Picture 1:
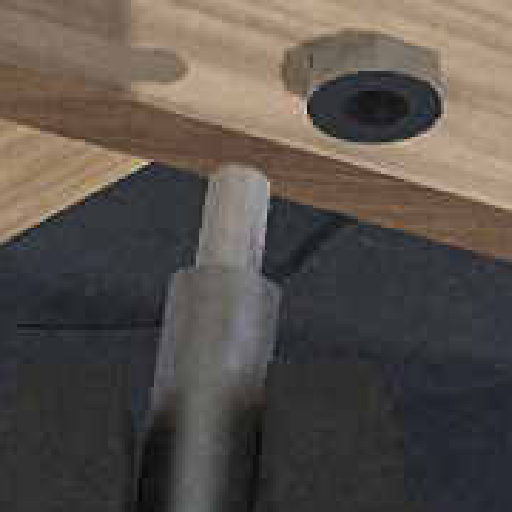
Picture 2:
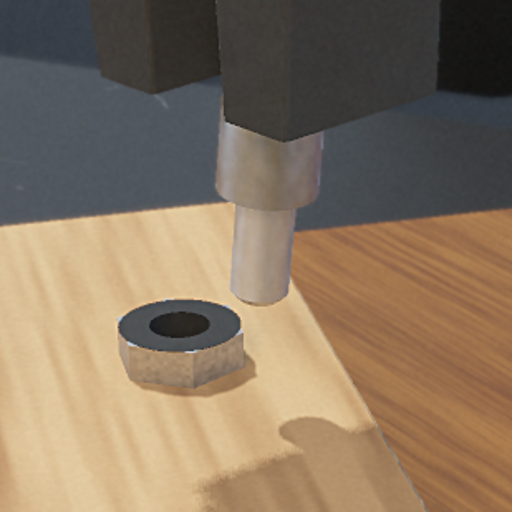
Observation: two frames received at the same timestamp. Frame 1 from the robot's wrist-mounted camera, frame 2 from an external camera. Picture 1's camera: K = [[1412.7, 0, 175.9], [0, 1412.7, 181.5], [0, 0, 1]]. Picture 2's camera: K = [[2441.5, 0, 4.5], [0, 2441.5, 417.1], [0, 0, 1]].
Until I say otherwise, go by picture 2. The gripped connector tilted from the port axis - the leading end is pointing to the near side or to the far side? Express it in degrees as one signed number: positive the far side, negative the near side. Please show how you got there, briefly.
If it were straight, the gripped connector would be seen about 65° from end-on
It's seen about 63° from end-on
Its rear end leans 65 - 63 = 2° to the near side, so its leading end points to the far side
Answer: 2
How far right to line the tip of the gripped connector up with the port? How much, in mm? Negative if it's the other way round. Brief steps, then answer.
Leading end at (258, 296), port at (179, 325)
Gap along the axis ≈ 6.8 mm
Pushed straight in, it lands at (259, 363)
Its miss has a component of 79.0 px right
Scale that way ≈ 10.5 px/mm
Offset = 79.0 / 10.5 = 7.5 mm
Answer: -7.5
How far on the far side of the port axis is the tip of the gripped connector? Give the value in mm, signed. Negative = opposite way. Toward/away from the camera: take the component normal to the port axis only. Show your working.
Picture 2: leading end at (258, 296), port at (179, 325)
Picture 1: leading end at (241, 173), port at (374, 108)
Let g be the gap along the axis, d the offset away from picture 2's camera, and s the offset to the right in picture 2
s ≈ 7.5 mm
In picture 2 it looks 2.4 mm out along the axis: 0.91 g + 0.42 d - 0.01 s = 2.4
In picture 1 it looks -11.6 mm across the axis (right is positive): 0.73 d - 0.69 s = -11.6
Solving: g = 6.8 mm, d = -8.8 mm
Answer: -8.8
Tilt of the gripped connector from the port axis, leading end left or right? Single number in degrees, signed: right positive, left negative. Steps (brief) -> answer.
Leading end at (258, 296)
10 mm back along its center line: (266, 198)
If it were straight, that would be at (256, 196)
The difference has a component of 9.2 px right
At about 11.1 px/mm, that's 9.2 / 11.1 = 0.8 mm
Its rear end leans asin(0.8 / 10) = 5° that way, so its leading end points left
Answer: -5
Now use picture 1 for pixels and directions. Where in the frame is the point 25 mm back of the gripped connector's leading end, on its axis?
(202, 449)
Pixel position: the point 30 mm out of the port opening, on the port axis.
(380, 430)
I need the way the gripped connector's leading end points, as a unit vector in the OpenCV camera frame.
[0.14, -0.88, 0.46]
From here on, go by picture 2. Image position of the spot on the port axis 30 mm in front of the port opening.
(170, 29)
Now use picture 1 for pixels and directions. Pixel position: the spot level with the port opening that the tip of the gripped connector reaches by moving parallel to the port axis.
(243, 108)
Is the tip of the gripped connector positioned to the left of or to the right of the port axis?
Left
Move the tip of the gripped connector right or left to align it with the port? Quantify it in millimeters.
Right, 11.7 mm
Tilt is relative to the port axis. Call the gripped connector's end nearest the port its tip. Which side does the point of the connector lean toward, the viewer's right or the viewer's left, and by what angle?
The viewer's right, 5°
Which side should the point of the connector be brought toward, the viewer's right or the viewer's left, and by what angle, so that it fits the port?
The viewer's left, 5°
